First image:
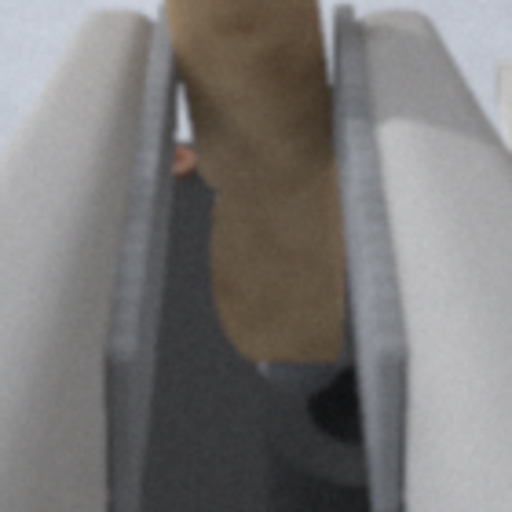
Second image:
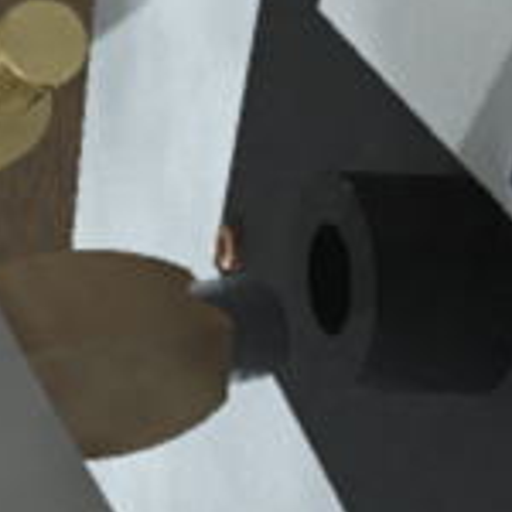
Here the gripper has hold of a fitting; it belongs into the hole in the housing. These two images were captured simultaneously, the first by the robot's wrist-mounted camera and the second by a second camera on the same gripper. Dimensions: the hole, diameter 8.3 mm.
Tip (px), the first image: [304, 363]
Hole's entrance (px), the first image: [354, 403]
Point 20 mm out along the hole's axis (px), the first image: [349, 204]
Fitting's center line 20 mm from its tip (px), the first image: [274, 191]
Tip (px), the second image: [270, 324]
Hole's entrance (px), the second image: [328, 278]
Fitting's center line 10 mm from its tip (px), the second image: [146, 341]
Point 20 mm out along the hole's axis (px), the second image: [65, 268]
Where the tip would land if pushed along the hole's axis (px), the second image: [317, 325]
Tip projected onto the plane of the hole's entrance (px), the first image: [305, 398]
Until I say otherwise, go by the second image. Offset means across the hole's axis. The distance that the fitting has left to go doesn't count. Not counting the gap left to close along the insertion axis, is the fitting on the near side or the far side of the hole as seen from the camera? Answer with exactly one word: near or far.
far
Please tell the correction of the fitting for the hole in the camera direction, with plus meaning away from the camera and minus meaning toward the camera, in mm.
-2.5 mm
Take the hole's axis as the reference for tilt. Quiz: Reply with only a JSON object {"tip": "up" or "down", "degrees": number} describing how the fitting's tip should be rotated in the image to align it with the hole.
{"tip": "down", "degrees": 9}
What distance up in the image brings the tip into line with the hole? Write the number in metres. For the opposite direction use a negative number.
0.0035
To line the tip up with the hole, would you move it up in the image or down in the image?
Up
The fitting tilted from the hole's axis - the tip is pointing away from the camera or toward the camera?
Away
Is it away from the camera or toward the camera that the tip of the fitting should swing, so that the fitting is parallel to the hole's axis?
Toward
